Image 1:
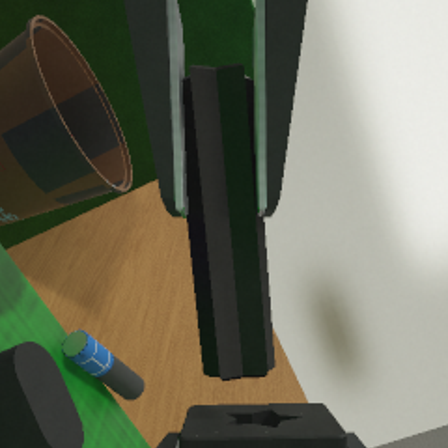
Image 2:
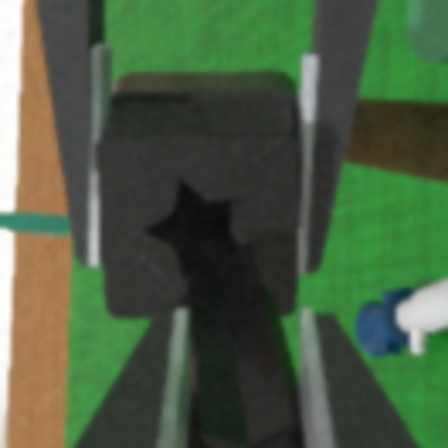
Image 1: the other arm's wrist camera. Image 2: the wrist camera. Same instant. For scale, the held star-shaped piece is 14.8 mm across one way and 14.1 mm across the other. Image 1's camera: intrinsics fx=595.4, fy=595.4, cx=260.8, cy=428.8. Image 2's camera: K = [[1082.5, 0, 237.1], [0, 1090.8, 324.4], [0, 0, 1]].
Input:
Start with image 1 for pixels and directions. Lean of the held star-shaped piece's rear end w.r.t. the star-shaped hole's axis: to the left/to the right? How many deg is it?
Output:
4° left
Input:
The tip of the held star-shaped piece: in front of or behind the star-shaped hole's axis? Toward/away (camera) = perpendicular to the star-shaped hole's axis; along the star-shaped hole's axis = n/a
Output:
behind
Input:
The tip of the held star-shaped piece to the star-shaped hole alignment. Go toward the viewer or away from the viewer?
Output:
toward
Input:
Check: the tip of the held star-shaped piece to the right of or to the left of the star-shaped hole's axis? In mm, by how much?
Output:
3.7 mm left
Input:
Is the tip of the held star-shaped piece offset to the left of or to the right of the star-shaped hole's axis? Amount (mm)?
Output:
3.7 mm left
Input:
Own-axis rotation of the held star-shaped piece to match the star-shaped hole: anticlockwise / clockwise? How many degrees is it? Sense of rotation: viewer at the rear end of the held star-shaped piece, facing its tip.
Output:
23° clockwise
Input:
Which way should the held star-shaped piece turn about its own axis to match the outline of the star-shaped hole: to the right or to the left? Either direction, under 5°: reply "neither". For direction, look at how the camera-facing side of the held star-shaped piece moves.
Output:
left
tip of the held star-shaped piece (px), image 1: (241, 375)
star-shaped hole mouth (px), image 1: (260, 418)
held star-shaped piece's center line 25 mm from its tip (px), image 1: (229, 244)
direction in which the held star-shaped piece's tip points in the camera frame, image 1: [0.08, 0.96, 0.25]
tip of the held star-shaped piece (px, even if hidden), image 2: (222, 285)
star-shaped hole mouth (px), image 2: (199, 230)
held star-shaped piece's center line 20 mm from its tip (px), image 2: (231, 343)
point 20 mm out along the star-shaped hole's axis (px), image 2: (193, 280)
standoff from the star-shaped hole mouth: 7.6 mm
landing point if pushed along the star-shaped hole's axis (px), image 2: (223, 266)
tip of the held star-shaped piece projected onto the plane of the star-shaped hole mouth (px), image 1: (241, 412)
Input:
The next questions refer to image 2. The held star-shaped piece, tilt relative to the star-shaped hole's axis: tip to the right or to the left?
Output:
left
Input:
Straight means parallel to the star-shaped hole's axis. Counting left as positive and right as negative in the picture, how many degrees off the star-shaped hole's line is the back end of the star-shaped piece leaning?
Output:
-4°
